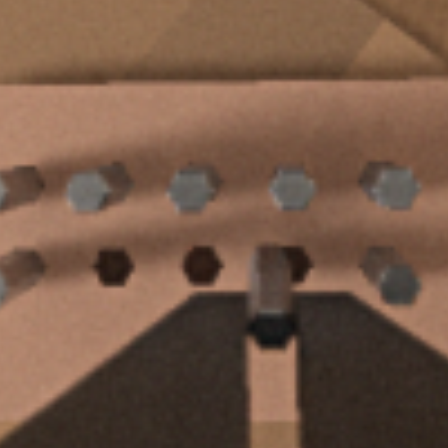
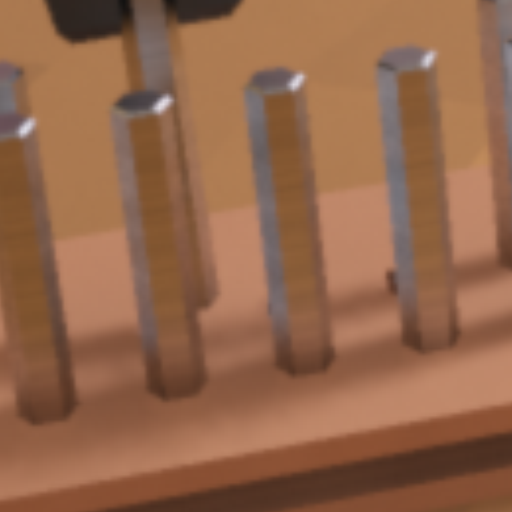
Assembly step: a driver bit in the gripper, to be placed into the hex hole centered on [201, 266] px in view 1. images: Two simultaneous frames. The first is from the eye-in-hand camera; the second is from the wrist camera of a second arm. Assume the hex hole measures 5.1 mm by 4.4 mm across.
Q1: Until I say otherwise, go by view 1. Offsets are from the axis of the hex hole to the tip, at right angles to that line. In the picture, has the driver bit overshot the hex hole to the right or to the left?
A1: It has overshot to the right.

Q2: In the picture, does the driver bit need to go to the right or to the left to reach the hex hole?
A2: It needs to go to the left.

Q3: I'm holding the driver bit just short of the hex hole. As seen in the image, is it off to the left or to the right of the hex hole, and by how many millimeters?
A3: To the right, 7.6 mm

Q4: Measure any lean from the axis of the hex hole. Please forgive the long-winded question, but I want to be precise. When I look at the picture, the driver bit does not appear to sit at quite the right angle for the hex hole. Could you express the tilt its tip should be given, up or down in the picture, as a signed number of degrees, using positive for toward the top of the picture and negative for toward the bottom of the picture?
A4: -7.5°

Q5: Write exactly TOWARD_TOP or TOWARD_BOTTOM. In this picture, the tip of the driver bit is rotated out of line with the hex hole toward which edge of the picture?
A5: TOWARD_TOP

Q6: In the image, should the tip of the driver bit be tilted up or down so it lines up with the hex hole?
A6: down

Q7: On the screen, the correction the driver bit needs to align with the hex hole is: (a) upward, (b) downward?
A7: (b) downward

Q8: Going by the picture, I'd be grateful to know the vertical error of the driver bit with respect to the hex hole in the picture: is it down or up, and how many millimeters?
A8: Up, 0.8 mm
